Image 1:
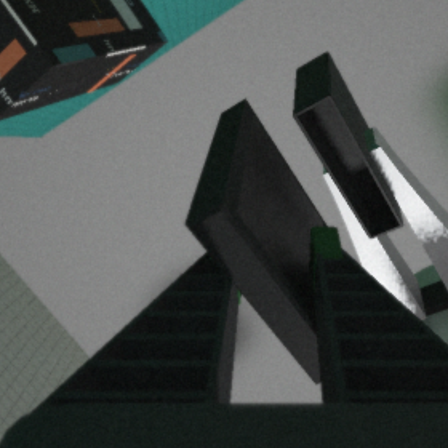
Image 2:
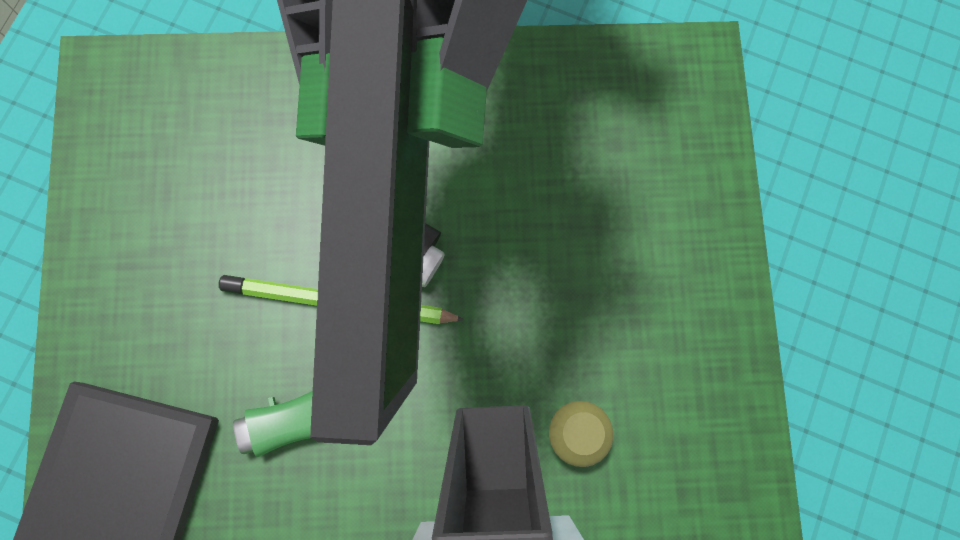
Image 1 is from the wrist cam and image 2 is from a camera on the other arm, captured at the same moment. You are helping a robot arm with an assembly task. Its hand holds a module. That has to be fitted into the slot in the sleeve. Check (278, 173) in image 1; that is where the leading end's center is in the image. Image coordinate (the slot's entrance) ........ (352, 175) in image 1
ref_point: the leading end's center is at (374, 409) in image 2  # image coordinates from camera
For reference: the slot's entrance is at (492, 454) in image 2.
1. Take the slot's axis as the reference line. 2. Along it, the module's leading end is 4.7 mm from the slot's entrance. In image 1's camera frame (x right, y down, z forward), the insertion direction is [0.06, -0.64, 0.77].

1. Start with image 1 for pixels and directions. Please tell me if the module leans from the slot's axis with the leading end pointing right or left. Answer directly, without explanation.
left

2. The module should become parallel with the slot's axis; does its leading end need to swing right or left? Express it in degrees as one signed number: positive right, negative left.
3

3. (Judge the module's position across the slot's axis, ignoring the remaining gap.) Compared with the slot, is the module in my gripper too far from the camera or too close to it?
It's too close to the camera.

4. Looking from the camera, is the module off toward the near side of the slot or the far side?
Near side

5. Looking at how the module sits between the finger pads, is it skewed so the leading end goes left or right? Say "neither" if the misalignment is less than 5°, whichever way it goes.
neither

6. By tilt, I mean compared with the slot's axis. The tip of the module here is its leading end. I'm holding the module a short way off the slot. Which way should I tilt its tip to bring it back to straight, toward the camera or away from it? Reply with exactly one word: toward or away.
toward

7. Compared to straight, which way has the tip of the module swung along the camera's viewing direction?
Away from the camera

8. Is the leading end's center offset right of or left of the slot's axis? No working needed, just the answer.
left

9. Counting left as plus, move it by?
-30.3 mm

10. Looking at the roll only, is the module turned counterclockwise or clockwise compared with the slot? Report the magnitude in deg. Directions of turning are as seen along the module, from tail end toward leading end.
0°

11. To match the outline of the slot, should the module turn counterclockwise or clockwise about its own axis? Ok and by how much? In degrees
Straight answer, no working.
0°

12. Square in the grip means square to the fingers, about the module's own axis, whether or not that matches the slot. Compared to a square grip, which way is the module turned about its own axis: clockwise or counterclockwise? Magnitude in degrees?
31° counterclockwise

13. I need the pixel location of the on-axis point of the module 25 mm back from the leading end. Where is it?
(277, 202)

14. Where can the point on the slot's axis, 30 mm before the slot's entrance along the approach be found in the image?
(357, 218)

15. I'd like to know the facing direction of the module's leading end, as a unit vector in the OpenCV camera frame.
[0.01, -0.55, 0.84]

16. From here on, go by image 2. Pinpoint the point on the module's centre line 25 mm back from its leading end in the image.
(380, 289)

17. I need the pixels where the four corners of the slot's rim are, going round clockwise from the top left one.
(462, 409), (523, 406), (541, 529), (442, 533)

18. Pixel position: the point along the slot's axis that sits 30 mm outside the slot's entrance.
(484, 292)

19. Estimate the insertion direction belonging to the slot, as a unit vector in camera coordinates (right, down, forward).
[0.05, 1.00, 0.07]

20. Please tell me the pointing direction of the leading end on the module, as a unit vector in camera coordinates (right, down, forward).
[-0.05, 1.00, 0.00]

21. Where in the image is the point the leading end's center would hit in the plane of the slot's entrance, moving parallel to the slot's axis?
(375, 431)

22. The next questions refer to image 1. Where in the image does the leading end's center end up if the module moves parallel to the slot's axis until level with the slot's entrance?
(279, 167)
